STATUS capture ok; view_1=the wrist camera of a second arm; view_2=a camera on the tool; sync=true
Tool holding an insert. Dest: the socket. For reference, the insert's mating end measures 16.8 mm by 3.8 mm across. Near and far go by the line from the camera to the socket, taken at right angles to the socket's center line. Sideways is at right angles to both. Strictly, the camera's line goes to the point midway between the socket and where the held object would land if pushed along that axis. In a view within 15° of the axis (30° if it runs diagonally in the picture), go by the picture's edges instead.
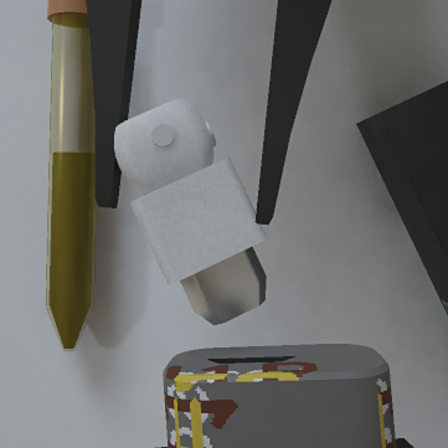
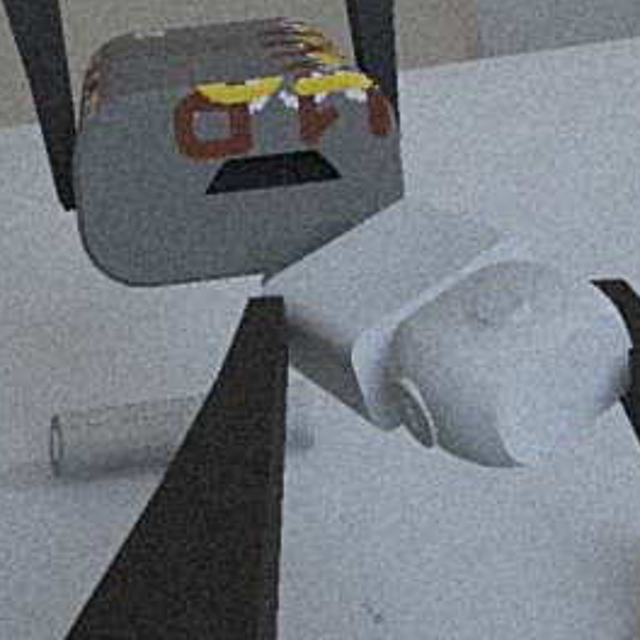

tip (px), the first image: (240, 313)
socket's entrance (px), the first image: (250, 360)
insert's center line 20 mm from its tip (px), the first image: (199, 223)
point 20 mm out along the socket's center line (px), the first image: (242, 254)
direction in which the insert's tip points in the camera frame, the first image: [0.42, 0.91, -0.05]
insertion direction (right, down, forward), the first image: [0.07, 1.00, -0.04]
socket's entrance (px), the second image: (272, 170)
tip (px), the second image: (299, 250)
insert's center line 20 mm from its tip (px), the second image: (396, 299)
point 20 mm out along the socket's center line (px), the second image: (297, 225)
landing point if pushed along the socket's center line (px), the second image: (290, 227)
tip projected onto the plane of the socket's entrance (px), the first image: (243, 351)

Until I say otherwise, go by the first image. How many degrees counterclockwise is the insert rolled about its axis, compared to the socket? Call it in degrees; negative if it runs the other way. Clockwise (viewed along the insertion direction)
14.7

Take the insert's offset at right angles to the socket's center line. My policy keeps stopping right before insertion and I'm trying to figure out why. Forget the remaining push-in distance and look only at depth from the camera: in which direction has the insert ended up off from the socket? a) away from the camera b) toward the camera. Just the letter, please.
a

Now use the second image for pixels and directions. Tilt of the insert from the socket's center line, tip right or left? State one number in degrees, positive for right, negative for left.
-20.3

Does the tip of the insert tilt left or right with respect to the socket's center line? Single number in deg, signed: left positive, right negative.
20.3
